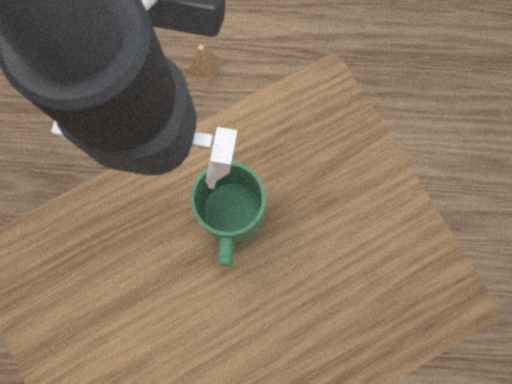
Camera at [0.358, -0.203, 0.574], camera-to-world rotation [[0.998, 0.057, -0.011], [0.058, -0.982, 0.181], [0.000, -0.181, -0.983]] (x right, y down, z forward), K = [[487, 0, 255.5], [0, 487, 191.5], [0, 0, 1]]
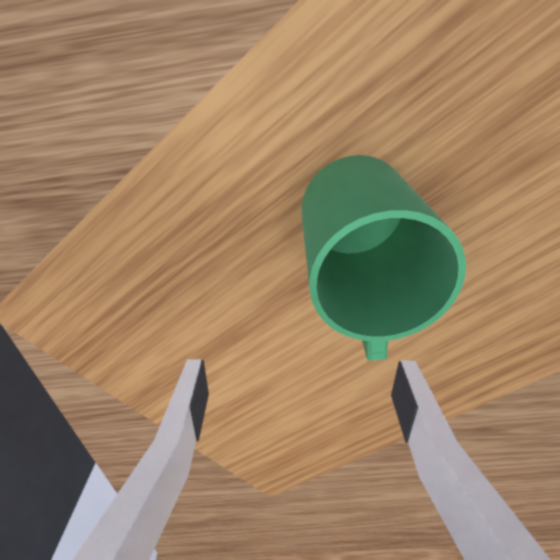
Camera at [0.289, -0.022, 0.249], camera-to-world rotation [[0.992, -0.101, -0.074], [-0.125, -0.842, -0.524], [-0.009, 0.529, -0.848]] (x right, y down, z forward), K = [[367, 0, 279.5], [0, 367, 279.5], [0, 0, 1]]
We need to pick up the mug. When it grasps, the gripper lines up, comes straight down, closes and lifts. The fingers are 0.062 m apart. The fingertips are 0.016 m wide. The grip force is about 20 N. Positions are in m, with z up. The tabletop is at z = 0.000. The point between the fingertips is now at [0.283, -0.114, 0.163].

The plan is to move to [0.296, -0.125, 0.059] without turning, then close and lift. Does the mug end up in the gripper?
Yes

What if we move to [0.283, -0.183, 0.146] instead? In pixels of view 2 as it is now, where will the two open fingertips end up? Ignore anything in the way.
[246, 453] and [379, 454]

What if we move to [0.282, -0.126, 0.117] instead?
[228, 319] and [364, 320]

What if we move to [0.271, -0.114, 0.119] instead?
[197, 304] and [340, 304]

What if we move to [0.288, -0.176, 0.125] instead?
[257, 406] and [380, 407]

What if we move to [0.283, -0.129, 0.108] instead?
[234, 313] and [363, 313]

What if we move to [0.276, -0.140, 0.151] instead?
[210, 402] and [366, 403]

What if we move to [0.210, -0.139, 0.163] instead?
[33, 438] and [195, 439]

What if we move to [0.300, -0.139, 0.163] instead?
[269, 422] and [440, 423]
